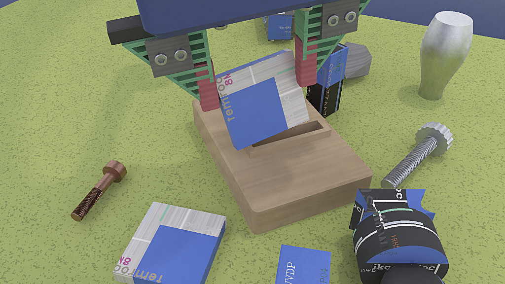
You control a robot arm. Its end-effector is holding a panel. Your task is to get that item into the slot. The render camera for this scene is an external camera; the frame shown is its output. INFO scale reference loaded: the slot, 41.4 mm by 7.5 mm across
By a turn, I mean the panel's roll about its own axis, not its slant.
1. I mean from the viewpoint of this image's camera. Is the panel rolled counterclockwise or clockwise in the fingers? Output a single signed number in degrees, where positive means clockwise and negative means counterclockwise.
-6
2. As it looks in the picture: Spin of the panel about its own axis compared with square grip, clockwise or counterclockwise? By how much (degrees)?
Counterclockwise, 6°
